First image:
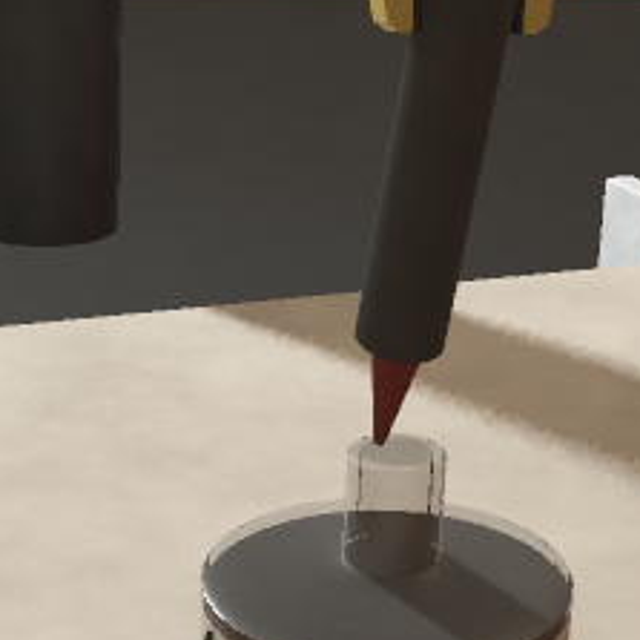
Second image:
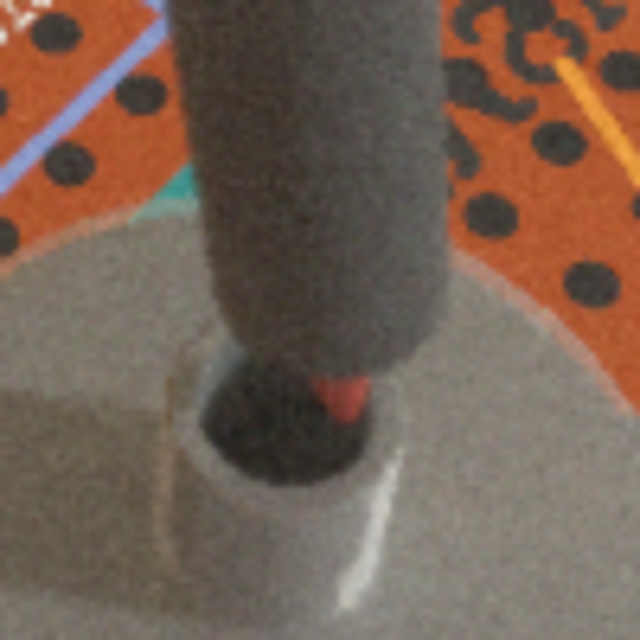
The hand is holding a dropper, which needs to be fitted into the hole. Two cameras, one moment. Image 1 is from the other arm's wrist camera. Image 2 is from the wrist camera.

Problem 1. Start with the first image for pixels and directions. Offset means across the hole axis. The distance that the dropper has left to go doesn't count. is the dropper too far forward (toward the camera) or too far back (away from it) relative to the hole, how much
too far back, 2.6 mm
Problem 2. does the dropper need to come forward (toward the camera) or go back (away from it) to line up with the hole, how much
forward, 2.6 mm
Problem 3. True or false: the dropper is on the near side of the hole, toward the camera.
False
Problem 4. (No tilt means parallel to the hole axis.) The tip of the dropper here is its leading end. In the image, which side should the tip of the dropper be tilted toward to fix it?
Right
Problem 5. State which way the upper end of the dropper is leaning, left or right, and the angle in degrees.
Right, 7 degrees
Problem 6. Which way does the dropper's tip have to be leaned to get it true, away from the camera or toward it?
Toward
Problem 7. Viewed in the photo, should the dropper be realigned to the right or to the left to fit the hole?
Right
